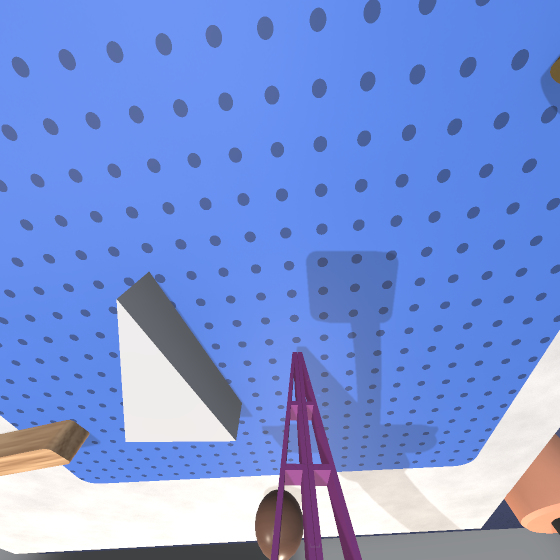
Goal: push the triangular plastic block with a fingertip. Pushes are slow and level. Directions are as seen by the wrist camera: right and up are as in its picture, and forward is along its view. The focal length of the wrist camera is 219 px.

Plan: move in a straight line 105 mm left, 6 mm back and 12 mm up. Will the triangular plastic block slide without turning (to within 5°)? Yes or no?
No

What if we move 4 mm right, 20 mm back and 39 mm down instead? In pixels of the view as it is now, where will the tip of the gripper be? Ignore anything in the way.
[307, 455]

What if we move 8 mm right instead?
[310, 359]
